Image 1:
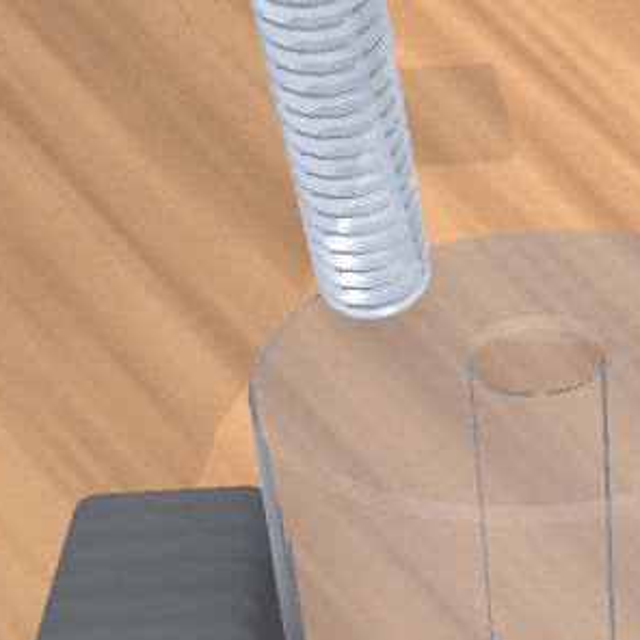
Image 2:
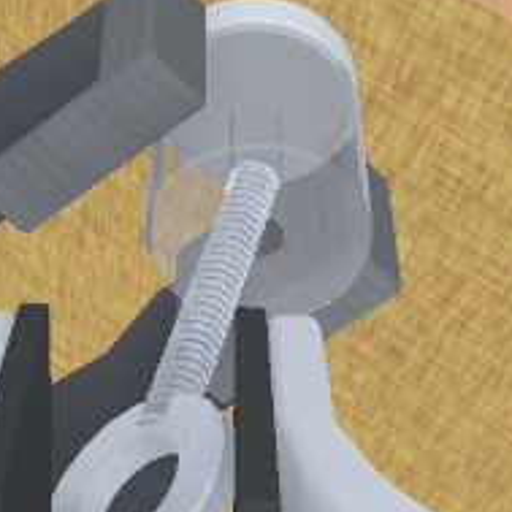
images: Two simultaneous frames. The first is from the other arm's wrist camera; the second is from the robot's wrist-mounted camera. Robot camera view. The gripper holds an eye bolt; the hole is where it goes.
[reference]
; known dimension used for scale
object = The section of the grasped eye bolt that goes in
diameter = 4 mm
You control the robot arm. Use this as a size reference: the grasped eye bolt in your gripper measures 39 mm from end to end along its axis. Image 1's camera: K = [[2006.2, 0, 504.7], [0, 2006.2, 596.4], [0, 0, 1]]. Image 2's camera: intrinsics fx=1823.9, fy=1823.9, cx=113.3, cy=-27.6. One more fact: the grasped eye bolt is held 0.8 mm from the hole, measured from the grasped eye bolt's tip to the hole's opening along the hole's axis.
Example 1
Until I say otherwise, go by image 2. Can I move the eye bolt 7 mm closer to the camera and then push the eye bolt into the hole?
Not yet. That move goes the wrong way. Tilt the eye bolt's back end 17° right and 11° closer to the camera, pivoting on its tip. Shift the eye bolt 7 mm farther from the camera. Then push it straight in.
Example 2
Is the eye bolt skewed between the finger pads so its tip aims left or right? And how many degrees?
right, 16°
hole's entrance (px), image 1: [536, 352]
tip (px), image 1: [375, 279]
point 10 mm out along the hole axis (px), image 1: [519, 56]
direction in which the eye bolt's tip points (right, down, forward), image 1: [0.09, 0.56, 0.83]
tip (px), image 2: [256, 176]
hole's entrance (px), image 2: [258, 238]
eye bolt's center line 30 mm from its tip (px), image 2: [140, 490]
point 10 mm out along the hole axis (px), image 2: [260, 319]
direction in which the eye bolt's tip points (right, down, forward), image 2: [0.32, -0.65, 0.69]
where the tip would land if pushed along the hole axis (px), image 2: [256, 171]
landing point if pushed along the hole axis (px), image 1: [377, 299]
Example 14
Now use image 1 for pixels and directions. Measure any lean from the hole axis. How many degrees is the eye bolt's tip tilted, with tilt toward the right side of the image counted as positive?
3°
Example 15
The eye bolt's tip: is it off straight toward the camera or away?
Away, by 20°.
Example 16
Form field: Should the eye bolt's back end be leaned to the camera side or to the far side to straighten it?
The back end should be leaned 20° to the far side.
